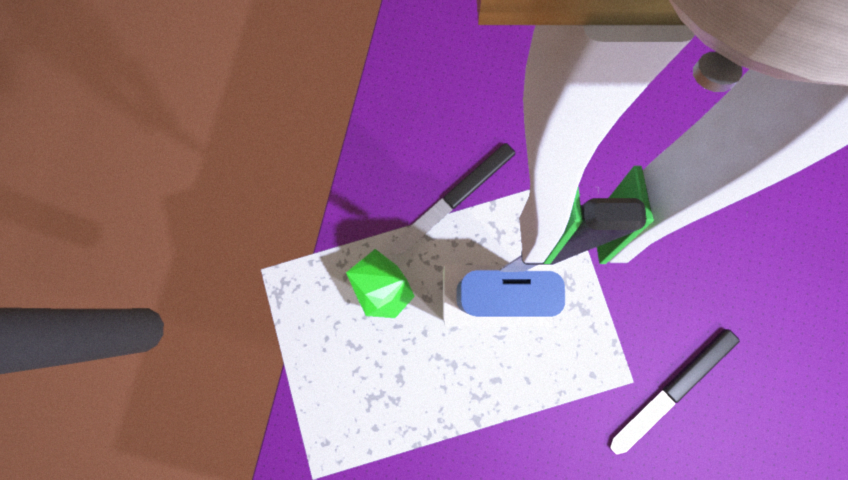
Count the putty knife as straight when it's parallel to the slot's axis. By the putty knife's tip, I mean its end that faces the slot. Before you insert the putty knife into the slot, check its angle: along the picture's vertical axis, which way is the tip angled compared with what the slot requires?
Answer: Down
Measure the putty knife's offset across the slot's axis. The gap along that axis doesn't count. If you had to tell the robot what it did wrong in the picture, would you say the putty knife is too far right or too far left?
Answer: I'd say it's too far left.
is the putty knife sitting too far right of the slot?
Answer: no
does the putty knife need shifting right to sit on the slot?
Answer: yes
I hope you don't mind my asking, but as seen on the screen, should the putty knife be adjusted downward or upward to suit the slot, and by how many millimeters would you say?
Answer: Downward, 6 mm
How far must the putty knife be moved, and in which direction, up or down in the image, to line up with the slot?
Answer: 6 mm down
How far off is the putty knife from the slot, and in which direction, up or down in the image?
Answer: 6 mm up
